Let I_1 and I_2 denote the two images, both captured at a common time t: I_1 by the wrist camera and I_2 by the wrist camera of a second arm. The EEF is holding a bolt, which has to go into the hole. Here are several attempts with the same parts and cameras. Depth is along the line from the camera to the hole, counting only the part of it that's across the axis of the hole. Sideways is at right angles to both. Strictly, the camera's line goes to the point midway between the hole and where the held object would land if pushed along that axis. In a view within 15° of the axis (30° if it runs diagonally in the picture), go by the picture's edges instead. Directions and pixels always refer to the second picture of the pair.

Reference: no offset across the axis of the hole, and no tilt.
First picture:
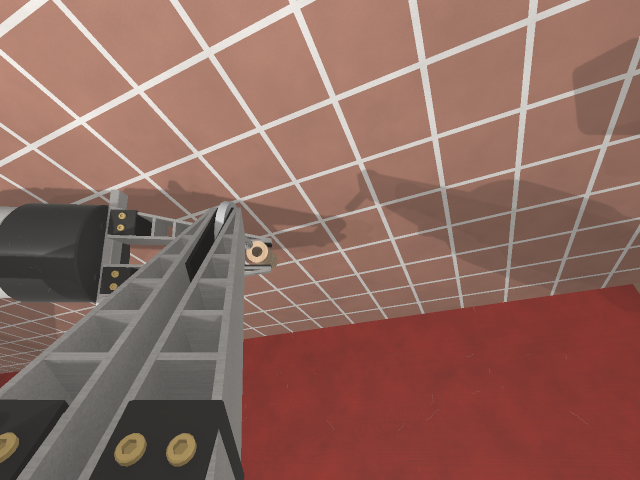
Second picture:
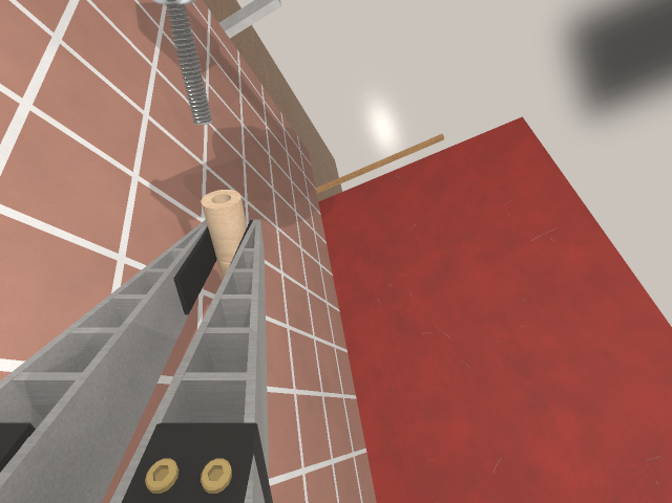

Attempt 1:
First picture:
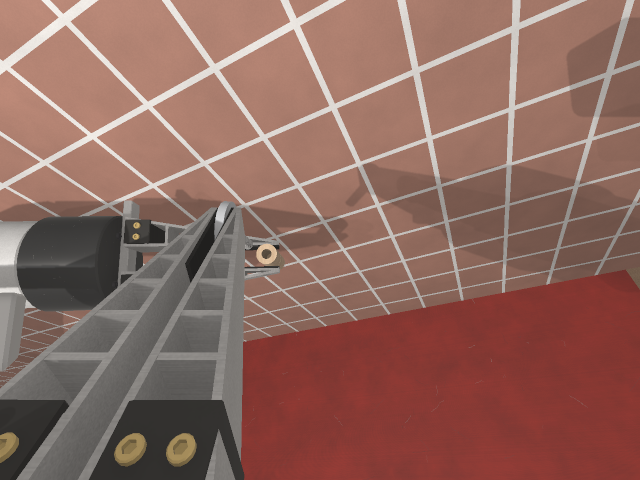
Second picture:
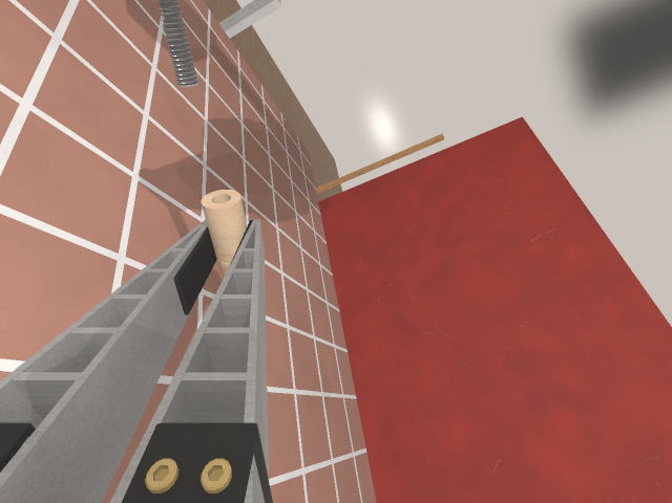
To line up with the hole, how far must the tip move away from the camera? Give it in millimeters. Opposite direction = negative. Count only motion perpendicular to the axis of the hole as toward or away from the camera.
4
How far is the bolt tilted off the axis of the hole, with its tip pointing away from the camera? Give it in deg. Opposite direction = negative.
0
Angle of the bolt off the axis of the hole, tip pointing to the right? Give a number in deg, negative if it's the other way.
0
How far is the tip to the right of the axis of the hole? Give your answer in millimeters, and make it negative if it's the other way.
-2

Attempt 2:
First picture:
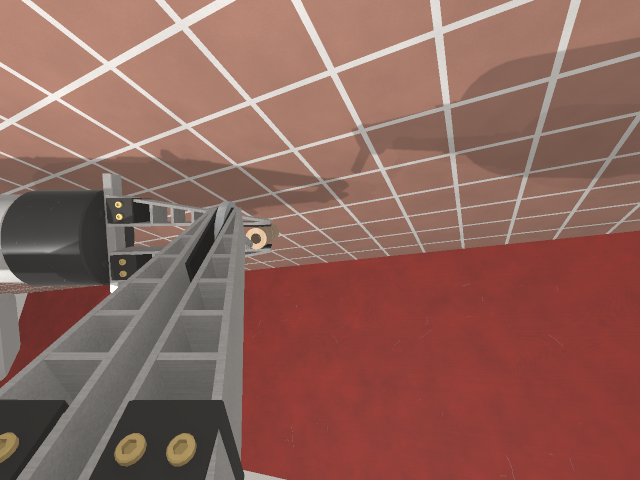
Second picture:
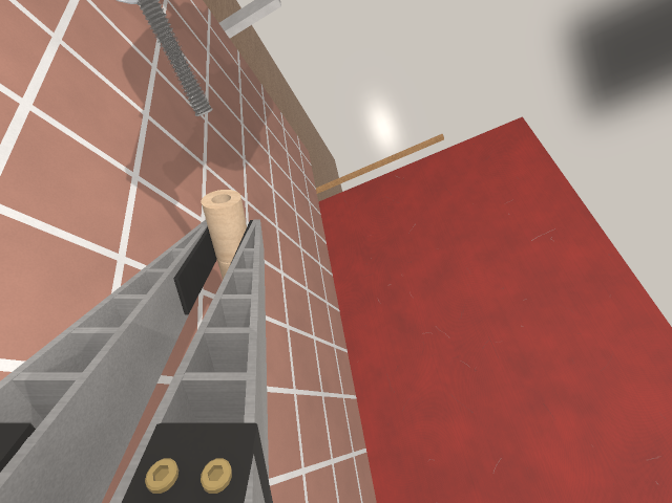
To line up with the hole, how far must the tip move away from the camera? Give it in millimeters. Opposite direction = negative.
-2
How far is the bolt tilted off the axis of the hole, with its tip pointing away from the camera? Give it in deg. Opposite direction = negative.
-7
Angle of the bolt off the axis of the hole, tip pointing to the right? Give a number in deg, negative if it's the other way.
15
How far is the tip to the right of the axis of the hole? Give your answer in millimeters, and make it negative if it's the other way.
1

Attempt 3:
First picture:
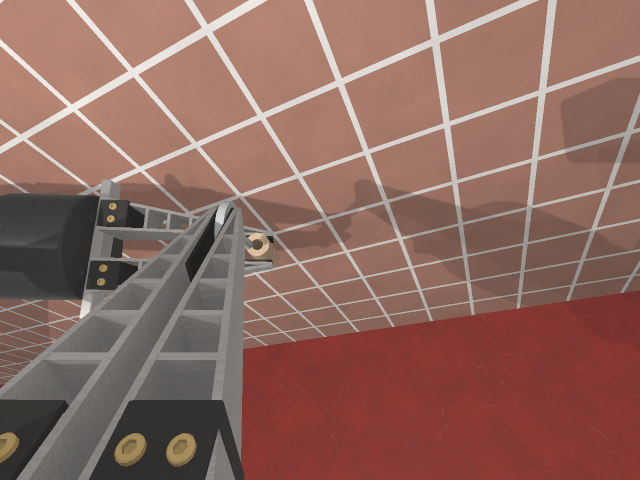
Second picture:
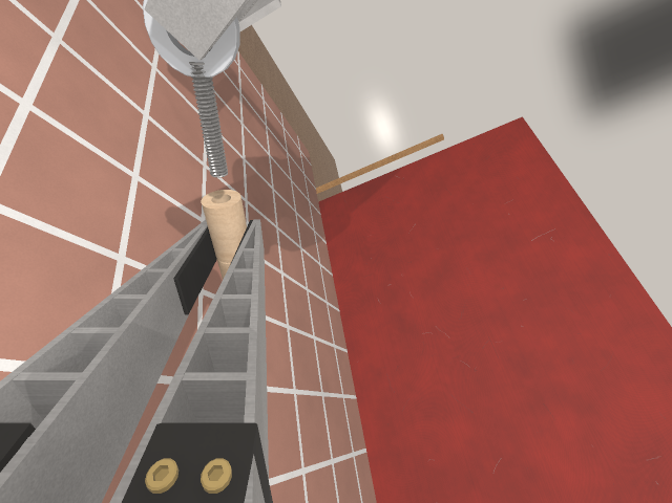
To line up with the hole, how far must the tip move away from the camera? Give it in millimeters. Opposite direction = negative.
4
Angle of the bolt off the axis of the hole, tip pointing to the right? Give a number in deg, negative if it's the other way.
-2
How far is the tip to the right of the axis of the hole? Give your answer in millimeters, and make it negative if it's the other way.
1
